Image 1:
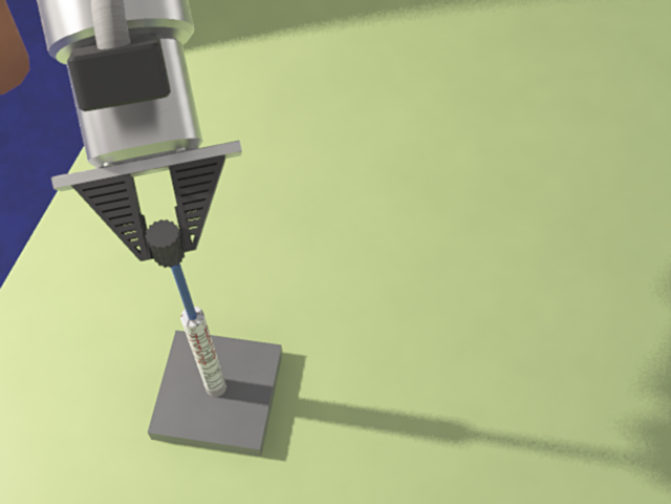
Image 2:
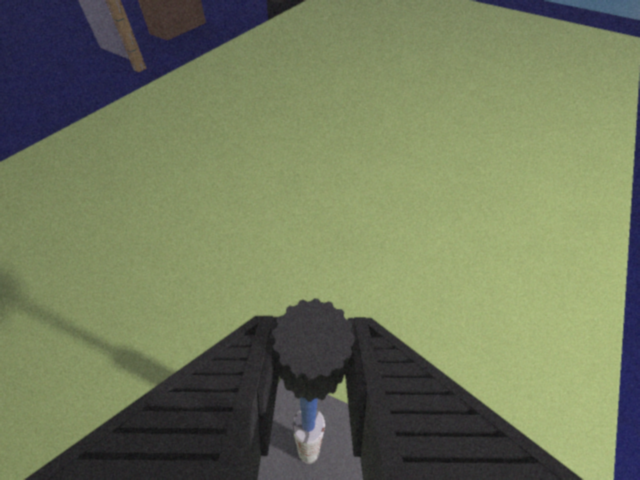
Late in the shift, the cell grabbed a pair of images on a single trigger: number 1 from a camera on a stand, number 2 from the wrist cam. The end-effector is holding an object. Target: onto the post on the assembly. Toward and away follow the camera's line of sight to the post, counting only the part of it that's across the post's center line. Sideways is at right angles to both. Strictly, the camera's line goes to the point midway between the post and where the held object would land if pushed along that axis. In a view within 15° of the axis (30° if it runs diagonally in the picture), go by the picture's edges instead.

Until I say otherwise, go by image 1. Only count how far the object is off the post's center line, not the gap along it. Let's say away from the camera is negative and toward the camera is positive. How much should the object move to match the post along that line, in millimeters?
-1.7 mm
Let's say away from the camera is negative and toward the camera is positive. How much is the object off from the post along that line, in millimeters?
+1.7 mm
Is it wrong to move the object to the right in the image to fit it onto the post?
No
